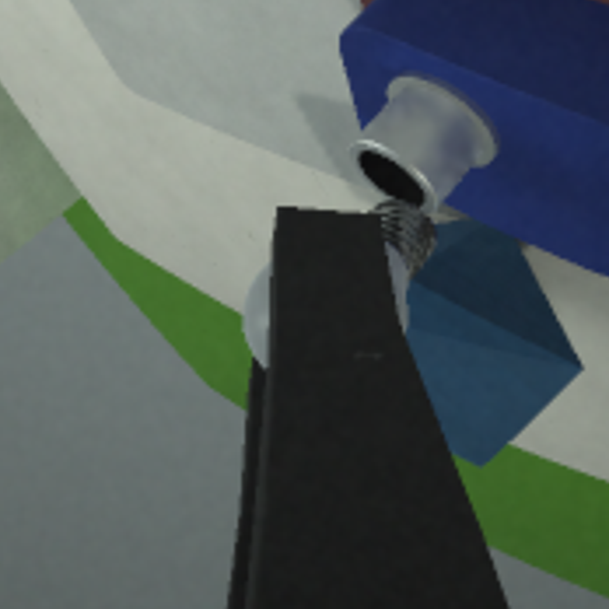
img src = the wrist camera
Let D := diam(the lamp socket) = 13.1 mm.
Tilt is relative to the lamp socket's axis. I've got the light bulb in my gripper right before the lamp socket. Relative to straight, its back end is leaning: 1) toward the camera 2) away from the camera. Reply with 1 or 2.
1

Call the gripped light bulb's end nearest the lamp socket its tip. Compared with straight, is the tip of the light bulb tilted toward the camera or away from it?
The tip is tilted 31° away from the camera.

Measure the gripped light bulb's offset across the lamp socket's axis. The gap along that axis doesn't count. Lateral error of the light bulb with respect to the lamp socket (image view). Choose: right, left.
Right

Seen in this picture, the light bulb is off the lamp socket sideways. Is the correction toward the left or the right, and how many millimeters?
Toward the left, 6.7 mm

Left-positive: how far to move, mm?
6.7 mm
